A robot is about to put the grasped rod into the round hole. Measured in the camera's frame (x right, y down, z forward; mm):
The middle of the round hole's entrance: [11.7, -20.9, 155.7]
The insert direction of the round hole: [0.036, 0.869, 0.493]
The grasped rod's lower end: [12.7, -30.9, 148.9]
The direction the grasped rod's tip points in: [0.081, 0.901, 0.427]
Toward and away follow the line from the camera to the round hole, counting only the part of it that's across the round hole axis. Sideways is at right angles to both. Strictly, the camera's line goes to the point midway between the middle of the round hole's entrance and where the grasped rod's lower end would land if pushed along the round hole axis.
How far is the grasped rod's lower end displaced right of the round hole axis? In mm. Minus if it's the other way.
1.5
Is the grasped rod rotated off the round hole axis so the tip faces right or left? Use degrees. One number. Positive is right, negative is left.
3
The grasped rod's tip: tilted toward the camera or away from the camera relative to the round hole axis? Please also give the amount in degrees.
Toward, 4°
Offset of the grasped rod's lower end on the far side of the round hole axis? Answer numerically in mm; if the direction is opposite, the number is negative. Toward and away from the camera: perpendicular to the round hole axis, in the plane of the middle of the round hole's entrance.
-0.9
